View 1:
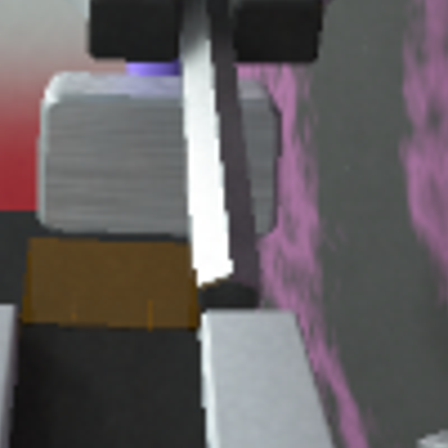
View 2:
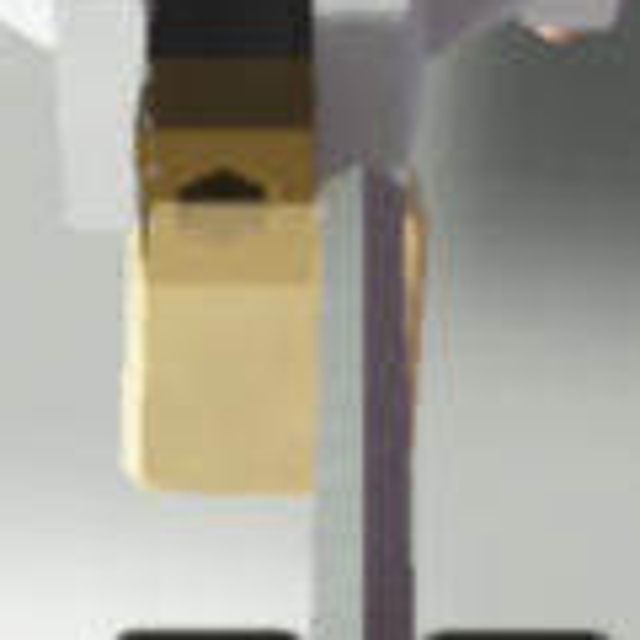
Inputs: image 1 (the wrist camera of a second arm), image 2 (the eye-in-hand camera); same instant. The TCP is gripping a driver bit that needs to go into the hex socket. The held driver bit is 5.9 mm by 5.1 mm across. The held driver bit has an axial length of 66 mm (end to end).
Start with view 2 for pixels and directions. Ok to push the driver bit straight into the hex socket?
No. Move the driver bit 8.8 mm left and 3.4 mm to the far side. Then slide it straight in.
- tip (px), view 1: (228, 300)
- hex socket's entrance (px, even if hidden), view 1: (110, 297)
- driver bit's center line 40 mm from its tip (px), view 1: (203, 17)
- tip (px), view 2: (363, 198)
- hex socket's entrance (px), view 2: (225, 210)
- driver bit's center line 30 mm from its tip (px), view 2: (363, 575)
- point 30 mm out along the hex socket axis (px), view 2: (192, 577)
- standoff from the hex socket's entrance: 2.5 mm
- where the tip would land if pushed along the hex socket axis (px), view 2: (363, 174)
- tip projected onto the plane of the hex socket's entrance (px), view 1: (230, 323)

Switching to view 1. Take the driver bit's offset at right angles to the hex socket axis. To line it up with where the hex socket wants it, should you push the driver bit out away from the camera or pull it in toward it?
Pull in

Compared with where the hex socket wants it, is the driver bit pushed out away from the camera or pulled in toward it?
Pushed out
